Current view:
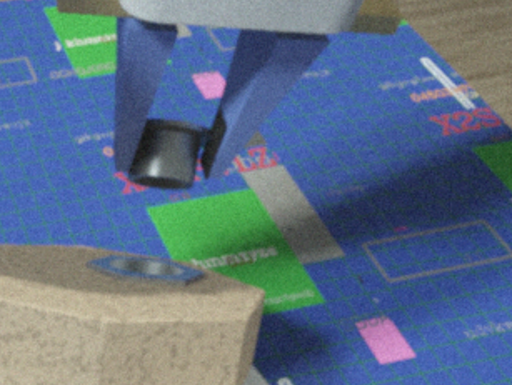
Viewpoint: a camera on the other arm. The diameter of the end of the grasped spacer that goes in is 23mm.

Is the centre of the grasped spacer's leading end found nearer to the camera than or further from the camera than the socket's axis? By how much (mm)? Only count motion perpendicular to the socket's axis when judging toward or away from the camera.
Can't tell exactly from this view: probably between 10 mm nearer and 4 mm further. A closer look or another angle would help.

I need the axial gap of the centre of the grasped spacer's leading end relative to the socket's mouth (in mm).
31

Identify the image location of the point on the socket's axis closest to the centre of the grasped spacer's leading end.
(158, 182)

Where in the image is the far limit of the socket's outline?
(146, 260)

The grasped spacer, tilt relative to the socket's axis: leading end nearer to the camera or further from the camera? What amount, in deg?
16° nearer

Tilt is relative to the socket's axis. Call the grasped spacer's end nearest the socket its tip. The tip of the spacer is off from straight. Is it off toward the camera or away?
toward

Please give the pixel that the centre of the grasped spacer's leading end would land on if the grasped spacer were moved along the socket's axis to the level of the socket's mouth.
(146, 268)

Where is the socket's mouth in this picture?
(145, 266)

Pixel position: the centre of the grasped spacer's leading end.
(159, 183)

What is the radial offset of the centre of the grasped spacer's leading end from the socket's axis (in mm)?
3
